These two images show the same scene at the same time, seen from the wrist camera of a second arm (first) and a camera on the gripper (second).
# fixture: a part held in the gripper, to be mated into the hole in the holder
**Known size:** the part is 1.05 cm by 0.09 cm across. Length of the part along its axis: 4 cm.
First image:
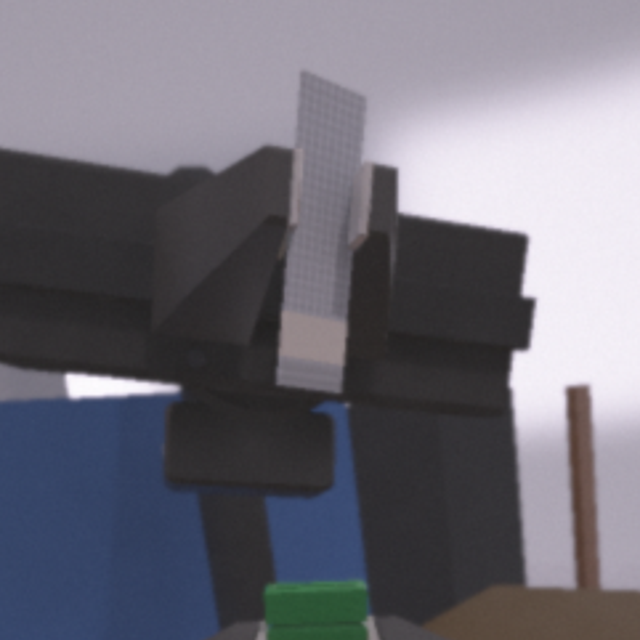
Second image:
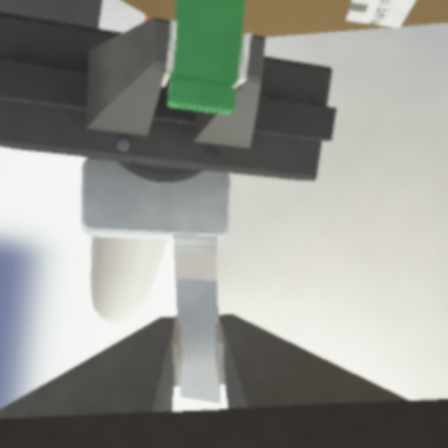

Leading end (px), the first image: (309, 389)
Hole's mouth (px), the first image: (315, 585)
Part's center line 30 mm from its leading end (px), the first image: (328, 165)
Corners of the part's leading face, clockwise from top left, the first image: (276, 384), (279, 384), (340, 393), (337, 393)
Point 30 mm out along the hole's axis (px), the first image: (307, 370)
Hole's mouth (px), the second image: (200, 109)
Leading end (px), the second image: (194, 235)
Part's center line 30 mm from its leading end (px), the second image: (198, 361)
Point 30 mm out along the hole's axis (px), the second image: (189, 241)
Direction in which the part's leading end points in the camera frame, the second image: [-0.02, -0.98, -0.21]
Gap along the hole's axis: 28 mm
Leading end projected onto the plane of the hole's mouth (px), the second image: (206, 104)
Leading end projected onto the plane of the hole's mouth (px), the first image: (316, 575)
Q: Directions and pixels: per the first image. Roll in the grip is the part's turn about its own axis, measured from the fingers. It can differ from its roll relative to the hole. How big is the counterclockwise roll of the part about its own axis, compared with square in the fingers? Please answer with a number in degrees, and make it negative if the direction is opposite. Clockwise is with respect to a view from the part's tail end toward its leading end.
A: 24
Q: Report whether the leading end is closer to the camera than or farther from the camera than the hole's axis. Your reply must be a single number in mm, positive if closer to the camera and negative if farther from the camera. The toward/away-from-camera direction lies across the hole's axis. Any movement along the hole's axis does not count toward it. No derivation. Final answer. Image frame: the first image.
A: -7
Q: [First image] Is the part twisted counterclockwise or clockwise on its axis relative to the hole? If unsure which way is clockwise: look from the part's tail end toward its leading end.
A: Counterclockwise
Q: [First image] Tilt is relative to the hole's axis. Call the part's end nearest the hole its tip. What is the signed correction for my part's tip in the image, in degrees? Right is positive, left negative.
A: 7°
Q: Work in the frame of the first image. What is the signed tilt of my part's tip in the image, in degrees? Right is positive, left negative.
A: -7°
